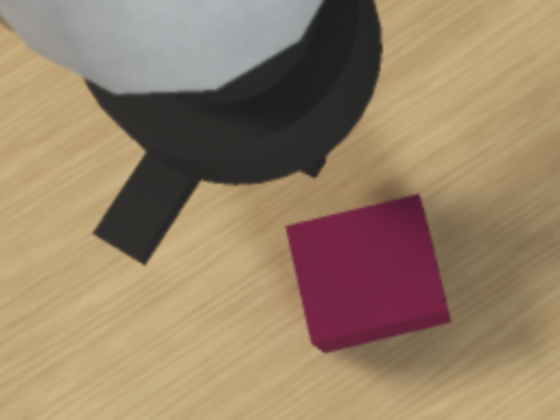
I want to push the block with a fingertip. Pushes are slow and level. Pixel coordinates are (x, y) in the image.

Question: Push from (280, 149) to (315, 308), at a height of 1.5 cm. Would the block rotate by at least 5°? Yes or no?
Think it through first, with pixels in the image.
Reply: In the image, it goes mostly down.
The center of mass is at (370, 275).
The push's line passes left of the center of mass.
Pushing down, left of the center of mass, turns it counterclockwise.
Answer: Yes
